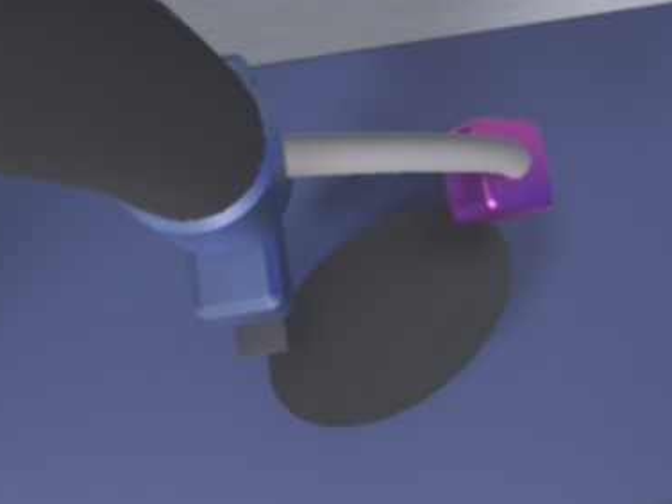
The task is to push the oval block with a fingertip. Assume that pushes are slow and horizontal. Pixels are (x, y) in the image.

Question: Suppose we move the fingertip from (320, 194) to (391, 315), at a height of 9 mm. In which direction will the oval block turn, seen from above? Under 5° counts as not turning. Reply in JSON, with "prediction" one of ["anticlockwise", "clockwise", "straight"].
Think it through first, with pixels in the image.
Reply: In the image, it goes mostly down.
The center of mass is at (390, 316).
The push's line passes through the center of mass.
Pushing down, through the center of mass, slides it with almost no turn.
Answer: {"prediction": "straight"}
